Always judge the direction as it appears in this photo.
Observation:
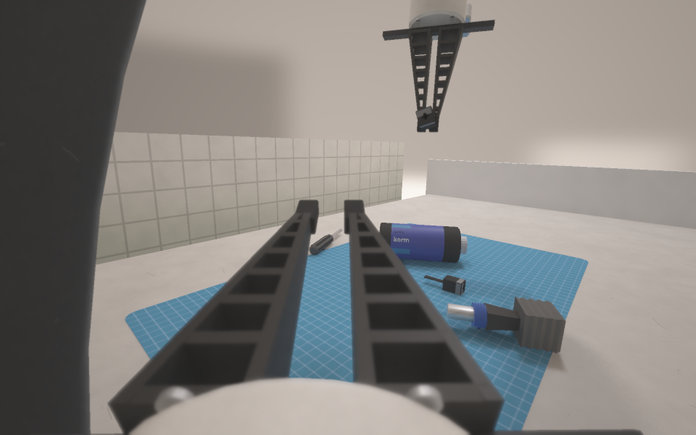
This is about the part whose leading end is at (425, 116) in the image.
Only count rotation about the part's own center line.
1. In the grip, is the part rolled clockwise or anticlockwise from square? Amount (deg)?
19 degrees anticlockwise
